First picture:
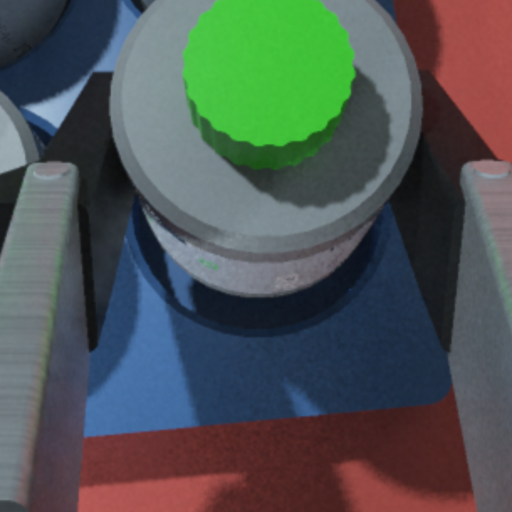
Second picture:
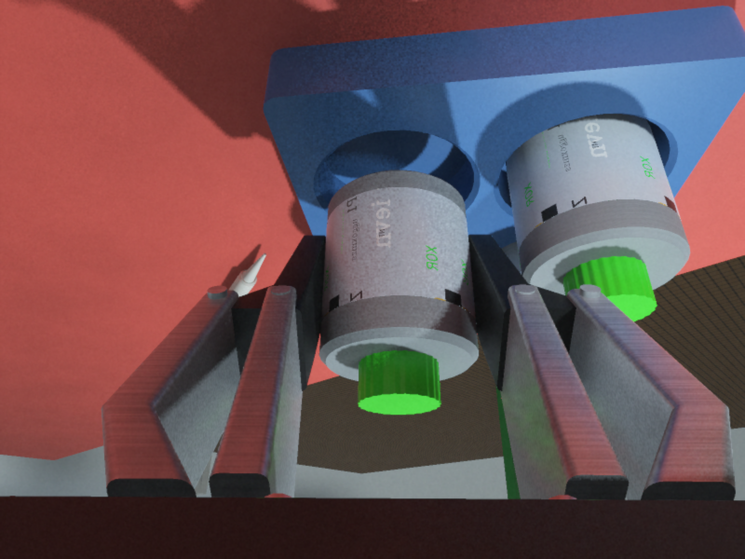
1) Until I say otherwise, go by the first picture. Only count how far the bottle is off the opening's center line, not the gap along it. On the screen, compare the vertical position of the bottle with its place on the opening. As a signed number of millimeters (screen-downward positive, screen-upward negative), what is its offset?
-2 mm

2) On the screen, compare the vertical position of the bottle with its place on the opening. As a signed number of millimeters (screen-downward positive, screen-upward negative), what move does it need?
+2 mm
